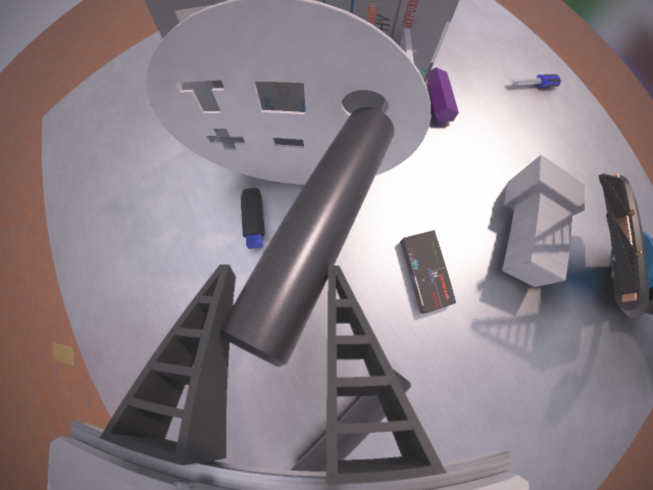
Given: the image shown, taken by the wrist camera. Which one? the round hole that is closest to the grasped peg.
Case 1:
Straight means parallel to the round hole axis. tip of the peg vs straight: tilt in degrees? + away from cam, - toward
+15.4°

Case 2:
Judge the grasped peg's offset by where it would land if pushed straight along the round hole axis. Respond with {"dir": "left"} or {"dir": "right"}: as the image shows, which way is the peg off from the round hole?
{"dir": "right"}

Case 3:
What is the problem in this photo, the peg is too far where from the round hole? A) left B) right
B

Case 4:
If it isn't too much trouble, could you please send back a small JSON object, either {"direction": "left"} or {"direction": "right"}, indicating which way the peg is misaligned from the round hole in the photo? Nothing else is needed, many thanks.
{"direction": "right"}

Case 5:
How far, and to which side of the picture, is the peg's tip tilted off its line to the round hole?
16.5° to the right

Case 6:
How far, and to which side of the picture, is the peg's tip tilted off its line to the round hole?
16.5° to the right

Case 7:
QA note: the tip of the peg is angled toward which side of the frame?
Right
